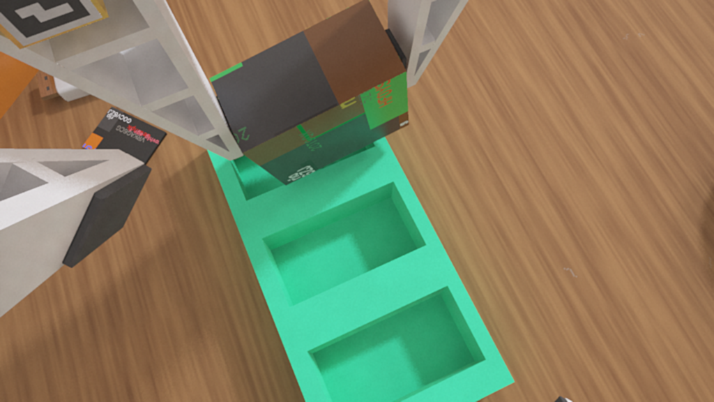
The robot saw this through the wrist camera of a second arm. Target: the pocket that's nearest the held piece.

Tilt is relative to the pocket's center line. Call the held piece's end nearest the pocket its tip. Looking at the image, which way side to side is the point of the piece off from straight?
Right
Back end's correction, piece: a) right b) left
a
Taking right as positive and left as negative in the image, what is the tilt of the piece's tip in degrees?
8°
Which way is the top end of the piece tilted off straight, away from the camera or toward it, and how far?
Toward the camera, 9 degrees
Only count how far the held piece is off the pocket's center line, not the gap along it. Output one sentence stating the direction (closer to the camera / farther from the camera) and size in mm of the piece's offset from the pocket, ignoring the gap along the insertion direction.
The piece is 1.2 mm farther from the camera.
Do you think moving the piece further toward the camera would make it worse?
No
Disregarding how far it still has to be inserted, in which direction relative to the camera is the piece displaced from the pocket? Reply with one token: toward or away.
away
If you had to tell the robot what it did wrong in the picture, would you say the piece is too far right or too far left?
I'd say it's too far right.
